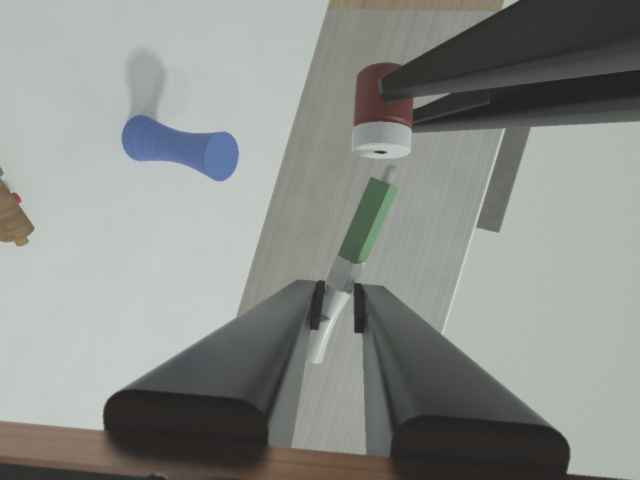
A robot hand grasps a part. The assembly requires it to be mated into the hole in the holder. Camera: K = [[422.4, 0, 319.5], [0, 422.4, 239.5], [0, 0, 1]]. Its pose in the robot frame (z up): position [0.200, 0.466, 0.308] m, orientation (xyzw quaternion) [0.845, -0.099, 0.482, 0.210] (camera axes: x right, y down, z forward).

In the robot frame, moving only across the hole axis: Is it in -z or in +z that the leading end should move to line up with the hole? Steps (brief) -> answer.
Move right ≈ -3.7 mm, along [0.38, 0.04, 0.93]
Move away from the camera ≈ 1.8 mm, along [0.82, -0.48, -0.31]
z: -3.7 × 0.93 + 1.8 × -0.31 = -4.0 mm
=> -z

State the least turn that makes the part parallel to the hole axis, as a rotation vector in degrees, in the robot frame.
[-20, 9, -4]

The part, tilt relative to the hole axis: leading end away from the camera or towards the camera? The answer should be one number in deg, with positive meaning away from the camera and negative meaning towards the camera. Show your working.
If it were straight, the part would be seen about 78° from end-on
It's seen about 88° from end-on
Its tail end leans 88 - 78 = 10° away from the camera, so its leading end points towards the camera
=> -10

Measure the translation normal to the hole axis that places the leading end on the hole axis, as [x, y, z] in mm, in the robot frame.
[0.0, -1.0, -4.0]

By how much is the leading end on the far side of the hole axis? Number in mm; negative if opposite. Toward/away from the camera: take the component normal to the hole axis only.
-1.8

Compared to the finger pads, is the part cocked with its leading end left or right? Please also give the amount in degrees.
19° right
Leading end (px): (392, 165)
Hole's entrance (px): (380, 152)
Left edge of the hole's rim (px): (373, 151)
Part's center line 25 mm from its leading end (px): (359, 242)
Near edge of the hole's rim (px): (380, 150)
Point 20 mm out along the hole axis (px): (376, 218)
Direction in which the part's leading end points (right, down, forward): [0.37, -0.91, -0.20]
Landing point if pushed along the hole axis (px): (393, 151)
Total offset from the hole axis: 4.1 mm
